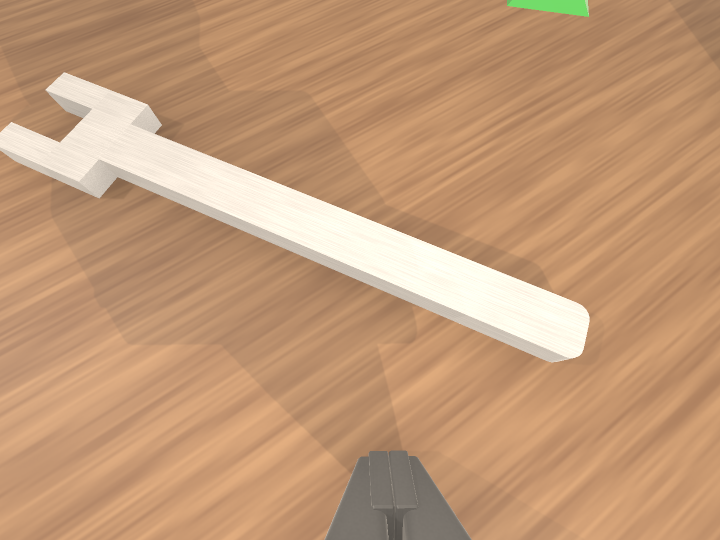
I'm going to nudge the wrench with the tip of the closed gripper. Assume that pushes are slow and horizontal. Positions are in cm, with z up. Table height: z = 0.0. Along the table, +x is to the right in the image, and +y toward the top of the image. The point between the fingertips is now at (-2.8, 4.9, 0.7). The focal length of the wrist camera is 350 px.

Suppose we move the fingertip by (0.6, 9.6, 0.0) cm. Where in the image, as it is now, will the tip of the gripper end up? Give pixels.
(394, 213)

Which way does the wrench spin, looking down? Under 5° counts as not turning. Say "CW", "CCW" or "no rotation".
CCW
